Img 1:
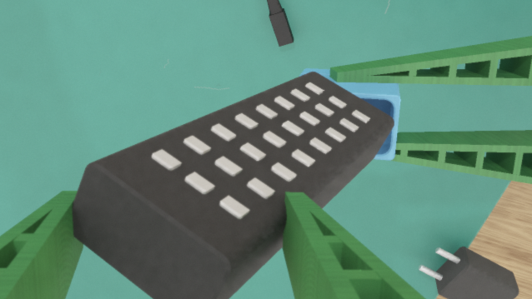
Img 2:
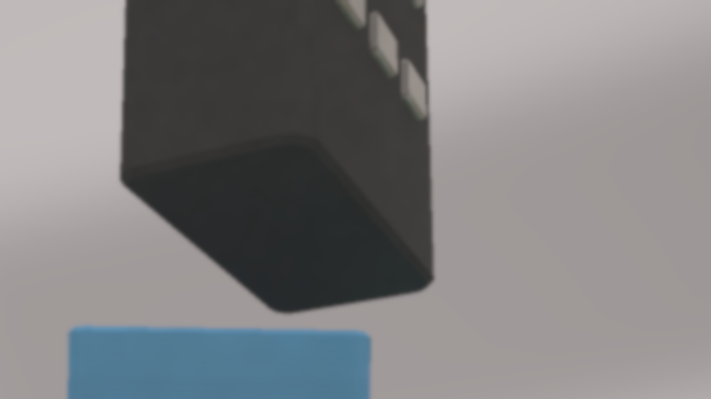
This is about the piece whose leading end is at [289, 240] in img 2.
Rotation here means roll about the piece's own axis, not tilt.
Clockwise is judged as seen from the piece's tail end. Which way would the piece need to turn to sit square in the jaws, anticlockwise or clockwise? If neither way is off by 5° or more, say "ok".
anticlockwise
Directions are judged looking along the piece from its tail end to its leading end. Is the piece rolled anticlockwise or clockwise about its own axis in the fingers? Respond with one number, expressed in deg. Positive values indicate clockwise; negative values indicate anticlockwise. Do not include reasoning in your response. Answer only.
24
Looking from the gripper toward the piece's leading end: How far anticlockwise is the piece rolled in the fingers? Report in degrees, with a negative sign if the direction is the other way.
-24
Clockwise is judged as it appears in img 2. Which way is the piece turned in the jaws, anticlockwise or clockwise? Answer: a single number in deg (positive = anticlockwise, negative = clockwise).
24
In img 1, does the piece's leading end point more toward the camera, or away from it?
away
